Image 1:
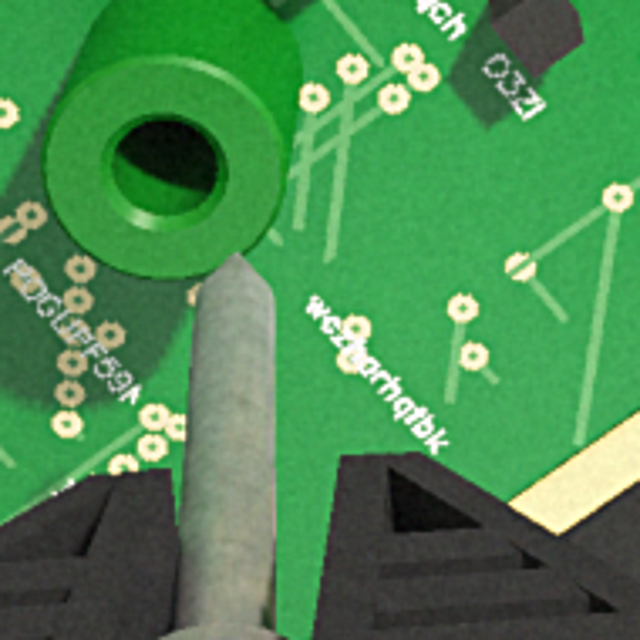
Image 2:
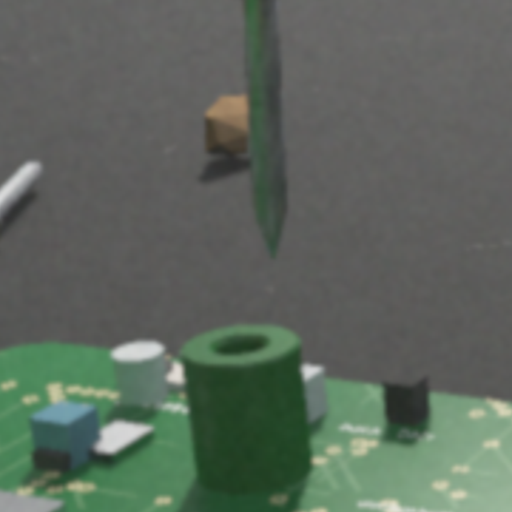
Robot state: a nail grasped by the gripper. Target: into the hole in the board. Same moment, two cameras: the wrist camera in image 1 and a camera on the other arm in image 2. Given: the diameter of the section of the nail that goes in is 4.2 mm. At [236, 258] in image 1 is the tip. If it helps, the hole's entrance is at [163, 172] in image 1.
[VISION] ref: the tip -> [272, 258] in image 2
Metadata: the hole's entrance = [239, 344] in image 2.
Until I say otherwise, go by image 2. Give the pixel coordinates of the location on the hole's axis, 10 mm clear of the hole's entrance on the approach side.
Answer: [230, 266]
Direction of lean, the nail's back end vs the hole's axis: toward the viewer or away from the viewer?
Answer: away
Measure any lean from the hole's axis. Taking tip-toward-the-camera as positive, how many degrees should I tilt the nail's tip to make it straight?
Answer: -2 degrees
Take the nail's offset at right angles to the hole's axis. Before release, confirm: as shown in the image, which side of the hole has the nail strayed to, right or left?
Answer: Right
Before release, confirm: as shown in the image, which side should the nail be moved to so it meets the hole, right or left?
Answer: Left
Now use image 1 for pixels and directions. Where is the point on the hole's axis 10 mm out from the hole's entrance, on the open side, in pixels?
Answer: [143, 241]
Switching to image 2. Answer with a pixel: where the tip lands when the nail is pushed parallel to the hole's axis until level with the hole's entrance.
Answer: [282, 338]
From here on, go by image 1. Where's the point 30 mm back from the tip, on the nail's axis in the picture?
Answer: [226, 528]
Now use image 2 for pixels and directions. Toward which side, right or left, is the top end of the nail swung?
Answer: right
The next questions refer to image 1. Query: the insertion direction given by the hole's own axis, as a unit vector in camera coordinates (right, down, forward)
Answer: [-0.07, -0.32, 0.95]
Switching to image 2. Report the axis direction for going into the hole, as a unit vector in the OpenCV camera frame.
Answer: [0.04, 0.93, 0.37]
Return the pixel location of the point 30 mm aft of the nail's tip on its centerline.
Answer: [260, 8]
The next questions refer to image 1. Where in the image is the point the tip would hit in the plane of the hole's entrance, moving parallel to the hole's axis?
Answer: [250, 186]
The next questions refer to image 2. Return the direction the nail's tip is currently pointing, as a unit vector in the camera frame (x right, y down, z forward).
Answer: [-0.01, 0.95, 0.32]
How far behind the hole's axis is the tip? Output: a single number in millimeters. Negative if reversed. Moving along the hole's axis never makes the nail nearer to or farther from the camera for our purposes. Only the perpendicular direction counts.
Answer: 0.5
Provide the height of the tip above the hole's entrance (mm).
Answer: 10.3 mm
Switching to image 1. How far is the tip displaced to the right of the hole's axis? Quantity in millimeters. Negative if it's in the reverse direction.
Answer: 5.2
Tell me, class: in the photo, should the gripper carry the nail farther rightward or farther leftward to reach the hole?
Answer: It should carry it farther leftward.
